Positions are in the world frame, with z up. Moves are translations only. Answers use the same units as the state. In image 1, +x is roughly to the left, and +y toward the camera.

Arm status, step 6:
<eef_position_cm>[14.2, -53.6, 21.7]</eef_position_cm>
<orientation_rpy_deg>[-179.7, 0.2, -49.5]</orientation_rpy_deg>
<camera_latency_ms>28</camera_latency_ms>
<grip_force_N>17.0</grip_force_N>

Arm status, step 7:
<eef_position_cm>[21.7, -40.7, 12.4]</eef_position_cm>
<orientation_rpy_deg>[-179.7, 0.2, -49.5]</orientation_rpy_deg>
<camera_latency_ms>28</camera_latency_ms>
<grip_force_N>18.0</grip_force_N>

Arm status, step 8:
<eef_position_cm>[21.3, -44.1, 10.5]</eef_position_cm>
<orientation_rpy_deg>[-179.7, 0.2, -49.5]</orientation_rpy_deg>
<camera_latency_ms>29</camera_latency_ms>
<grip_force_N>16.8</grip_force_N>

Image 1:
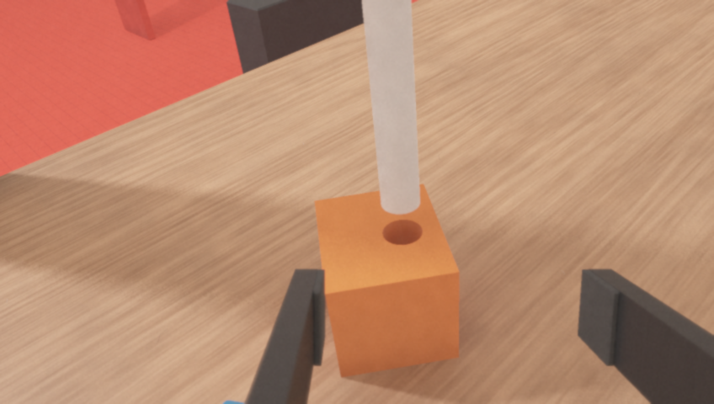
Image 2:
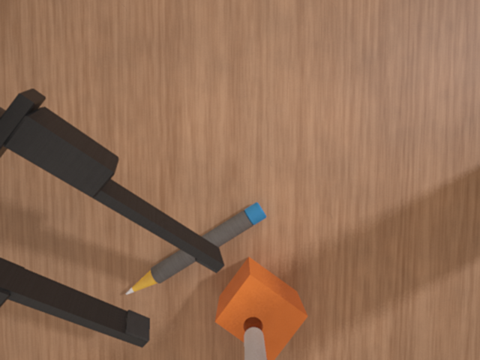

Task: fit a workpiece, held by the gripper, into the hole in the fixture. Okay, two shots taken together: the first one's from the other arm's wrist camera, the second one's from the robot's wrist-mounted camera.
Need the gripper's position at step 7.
[21.7, -40.7, 12.4]
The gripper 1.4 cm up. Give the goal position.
[21.3, -44.1, 11.9]
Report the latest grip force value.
16.8 N
